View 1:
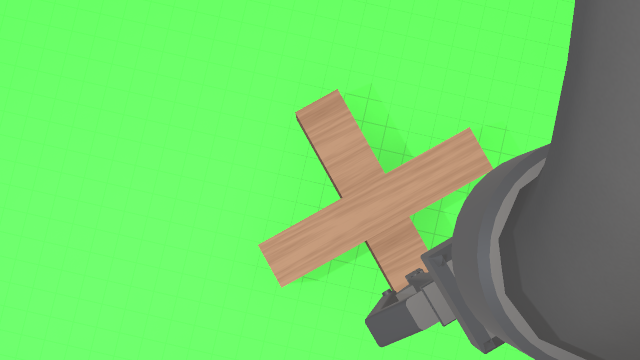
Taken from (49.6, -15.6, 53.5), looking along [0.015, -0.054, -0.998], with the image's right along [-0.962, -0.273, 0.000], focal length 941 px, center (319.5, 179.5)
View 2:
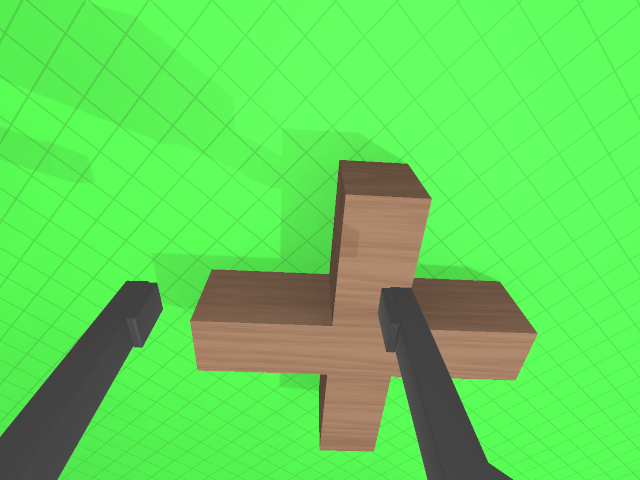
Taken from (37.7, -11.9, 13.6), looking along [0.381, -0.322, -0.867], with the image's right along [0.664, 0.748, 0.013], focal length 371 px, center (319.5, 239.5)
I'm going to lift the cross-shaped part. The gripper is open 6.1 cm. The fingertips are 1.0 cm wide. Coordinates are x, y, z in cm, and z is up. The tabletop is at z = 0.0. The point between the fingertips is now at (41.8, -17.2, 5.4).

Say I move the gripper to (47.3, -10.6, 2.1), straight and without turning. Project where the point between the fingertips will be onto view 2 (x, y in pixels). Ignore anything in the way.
(519, 231)

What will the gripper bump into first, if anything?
The cross-shaped part

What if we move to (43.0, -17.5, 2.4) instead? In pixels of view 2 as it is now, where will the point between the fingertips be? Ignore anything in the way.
(296, 270)

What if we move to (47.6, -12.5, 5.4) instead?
(519, 328)

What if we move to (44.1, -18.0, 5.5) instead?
(305, 360)

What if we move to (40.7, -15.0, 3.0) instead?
(303, 188)
